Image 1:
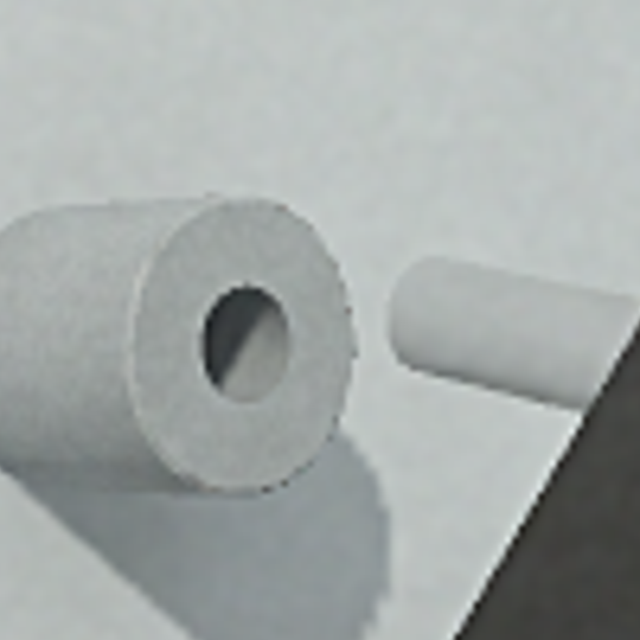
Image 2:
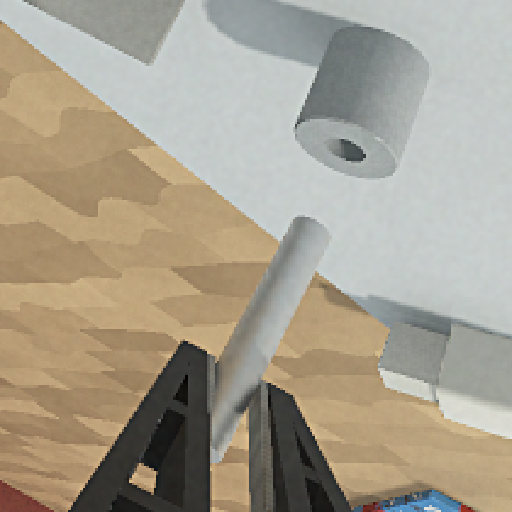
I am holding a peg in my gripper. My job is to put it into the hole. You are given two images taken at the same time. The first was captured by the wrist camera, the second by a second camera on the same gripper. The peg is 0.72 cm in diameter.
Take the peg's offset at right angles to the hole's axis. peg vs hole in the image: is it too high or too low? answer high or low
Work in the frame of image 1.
high

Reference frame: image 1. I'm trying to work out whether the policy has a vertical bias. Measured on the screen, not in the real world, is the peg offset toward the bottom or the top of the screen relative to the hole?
Top

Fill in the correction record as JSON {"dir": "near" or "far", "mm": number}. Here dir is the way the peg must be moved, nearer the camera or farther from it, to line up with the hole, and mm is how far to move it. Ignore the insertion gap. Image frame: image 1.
{"dir": "near", "mm": 3}

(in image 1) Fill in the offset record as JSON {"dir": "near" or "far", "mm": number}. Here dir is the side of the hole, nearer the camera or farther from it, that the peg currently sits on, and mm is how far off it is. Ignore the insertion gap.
{"dir": "far", "mm": 3}

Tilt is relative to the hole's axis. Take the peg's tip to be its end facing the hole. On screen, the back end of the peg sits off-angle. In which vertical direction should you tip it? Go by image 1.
Up
